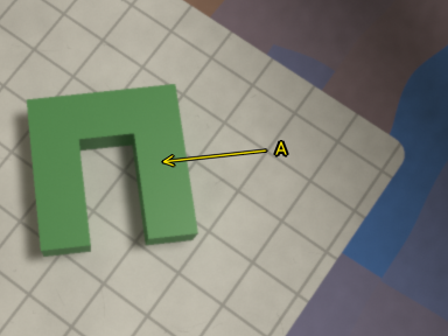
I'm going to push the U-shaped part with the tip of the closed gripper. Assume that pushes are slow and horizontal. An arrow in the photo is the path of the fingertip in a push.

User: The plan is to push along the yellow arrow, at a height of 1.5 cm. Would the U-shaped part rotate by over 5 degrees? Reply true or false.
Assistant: false
